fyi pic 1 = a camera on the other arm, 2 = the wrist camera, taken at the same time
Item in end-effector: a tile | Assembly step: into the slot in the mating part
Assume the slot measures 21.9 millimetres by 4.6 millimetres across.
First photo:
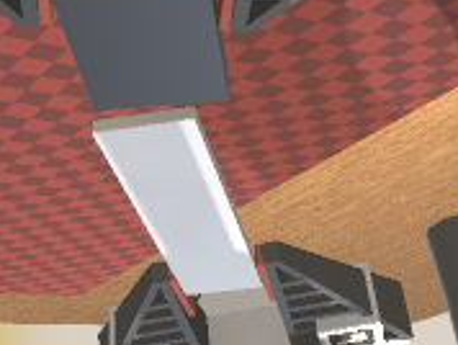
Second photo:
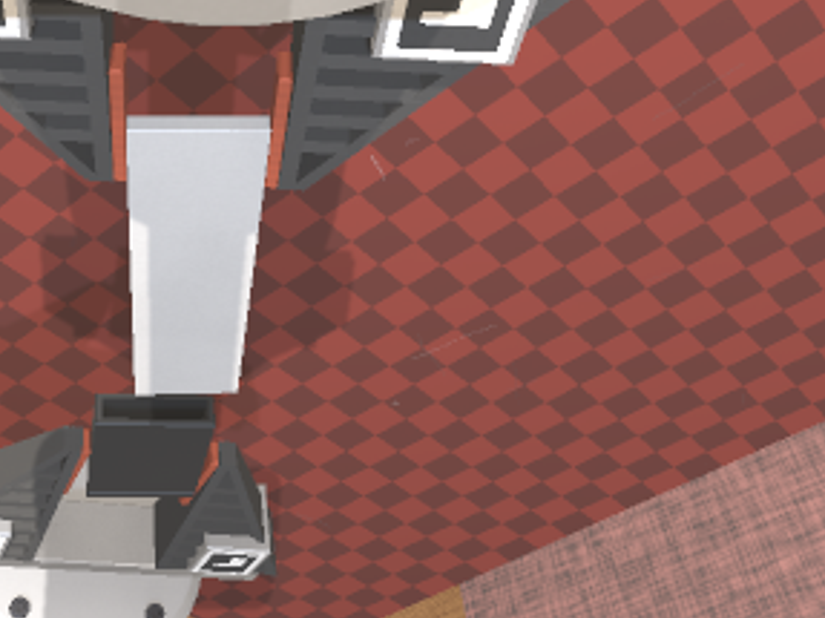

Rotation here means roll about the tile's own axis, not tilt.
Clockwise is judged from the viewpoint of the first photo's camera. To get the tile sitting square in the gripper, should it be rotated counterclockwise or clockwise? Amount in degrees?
4° counterclockwise
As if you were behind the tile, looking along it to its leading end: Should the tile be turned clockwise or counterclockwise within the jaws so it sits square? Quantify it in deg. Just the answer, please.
4° clockwise
